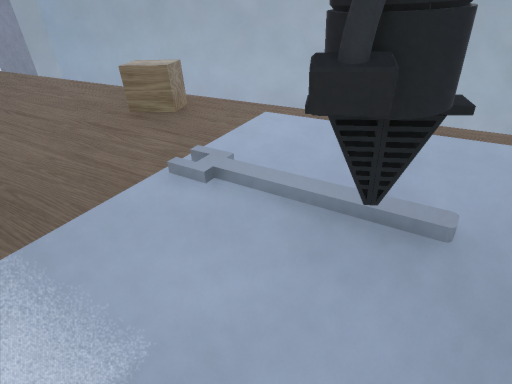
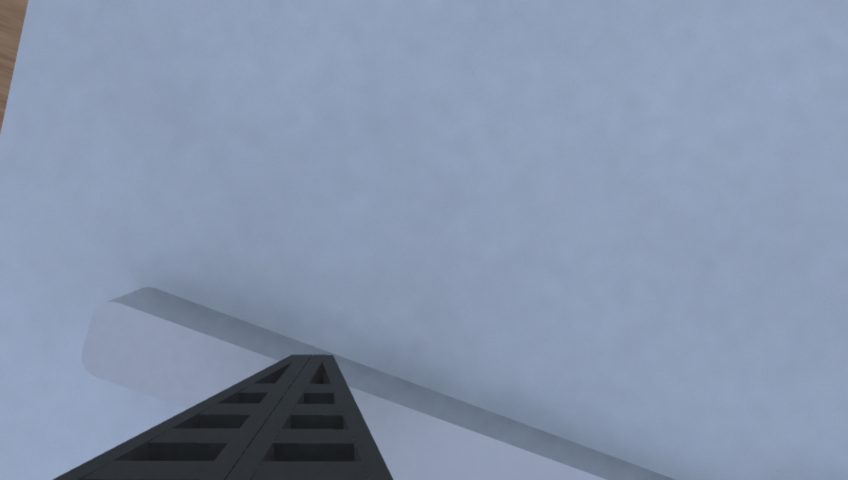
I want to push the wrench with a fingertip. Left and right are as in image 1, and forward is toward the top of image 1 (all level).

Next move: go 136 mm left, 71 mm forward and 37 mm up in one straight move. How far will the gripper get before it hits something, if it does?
All the way
